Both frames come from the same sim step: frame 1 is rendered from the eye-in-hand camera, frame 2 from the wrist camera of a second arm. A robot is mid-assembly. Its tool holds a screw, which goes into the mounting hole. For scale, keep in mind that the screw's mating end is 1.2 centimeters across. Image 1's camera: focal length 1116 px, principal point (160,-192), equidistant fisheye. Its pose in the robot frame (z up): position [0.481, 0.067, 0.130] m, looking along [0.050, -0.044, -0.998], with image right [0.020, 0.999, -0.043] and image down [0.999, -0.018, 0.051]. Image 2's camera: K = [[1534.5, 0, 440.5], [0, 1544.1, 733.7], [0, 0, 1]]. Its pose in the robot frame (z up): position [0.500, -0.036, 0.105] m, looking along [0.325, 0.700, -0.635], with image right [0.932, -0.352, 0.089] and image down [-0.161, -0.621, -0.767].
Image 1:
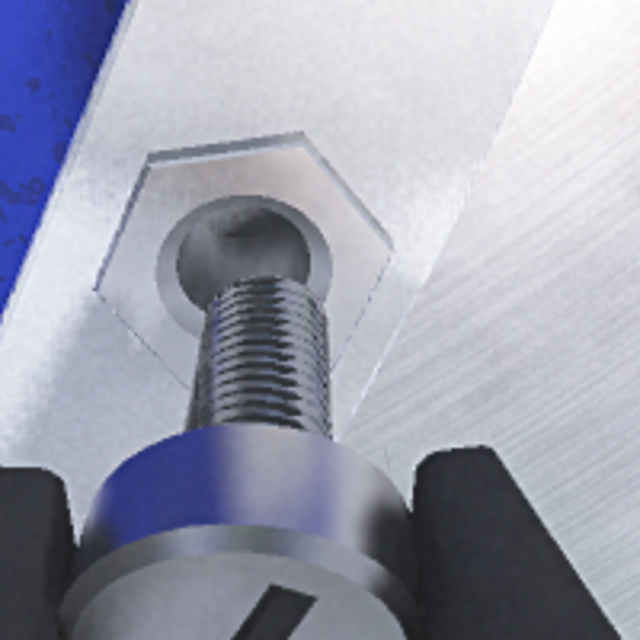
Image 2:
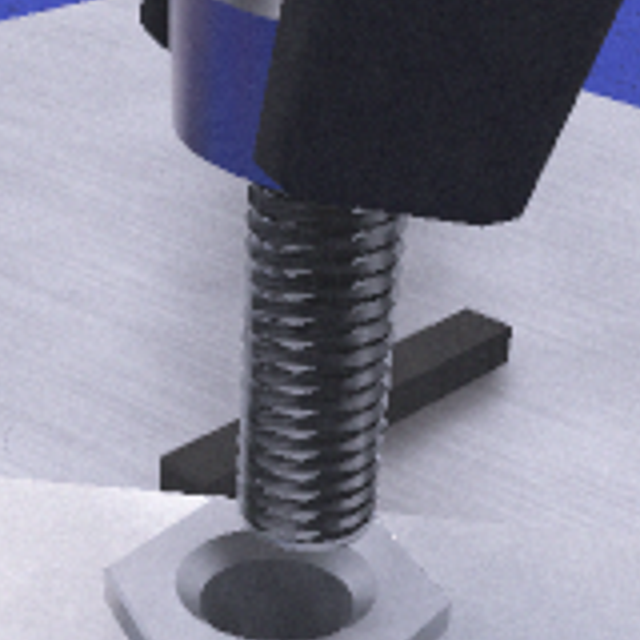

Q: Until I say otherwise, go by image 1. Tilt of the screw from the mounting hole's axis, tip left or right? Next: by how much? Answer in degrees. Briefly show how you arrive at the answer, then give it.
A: Tip at (265,325)
30 mm back along its center line: (251,522)
If it were straight, that would be at (283,521)
The difference has a component of 32.2 px left
At about 14.16 px/mm, that's 32.2 / 14.16 = 2.3 mm
Its tail end leans asin(2.3 / 30) = 4° that way, so its tip points right
Answer: right, 4°

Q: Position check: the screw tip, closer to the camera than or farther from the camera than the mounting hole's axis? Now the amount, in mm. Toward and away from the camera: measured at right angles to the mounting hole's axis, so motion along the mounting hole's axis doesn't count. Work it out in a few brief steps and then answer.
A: Image 1: tip at (265,325), mounting hole at (244,274)
Image 2: tip at (305,513), mounting hole at (277,582)
Let g be the gap along the axis, d the offset away from image 1's camera, and s the offset to the right in image 1
s ≈ 1.7 mm
In image 1 it looks 5.1 mm out along the axis: 0.45 g + 0.89 d - 0.01 s = 5.1
In image 2 it looks 5.9 mm out along the axis: 0.83 g + 0.2 d + 0.53 s = 5.9
Solving: g = 5.3 mm, d = 3.1 mm
Answer: farther, 3.1 mm
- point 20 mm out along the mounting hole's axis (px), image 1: (250,380)
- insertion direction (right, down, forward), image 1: [0.04, -0.05, 1.00]
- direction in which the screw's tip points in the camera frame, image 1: [0.12, -0.06, 0.99]
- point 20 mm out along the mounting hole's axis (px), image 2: (283,368)
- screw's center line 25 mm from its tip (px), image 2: (325,237)
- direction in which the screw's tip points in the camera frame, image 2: [-0.12, 0.72, 0.68]
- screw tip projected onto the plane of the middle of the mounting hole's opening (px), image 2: (303,565)
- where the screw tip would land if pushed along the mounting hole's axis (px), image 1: (263,299)

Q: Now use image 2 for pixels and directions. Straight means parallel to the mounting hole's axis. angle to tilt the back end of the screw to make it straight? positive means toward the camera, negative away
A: -4°

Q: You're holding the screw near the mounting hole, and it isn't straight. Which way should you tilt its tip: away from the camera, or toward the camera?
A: toward

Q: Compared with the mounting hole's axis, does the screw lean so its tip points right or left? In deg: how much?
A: left, 2°

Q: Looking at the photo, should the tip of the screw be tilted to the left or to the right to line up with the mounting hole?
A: To the right.
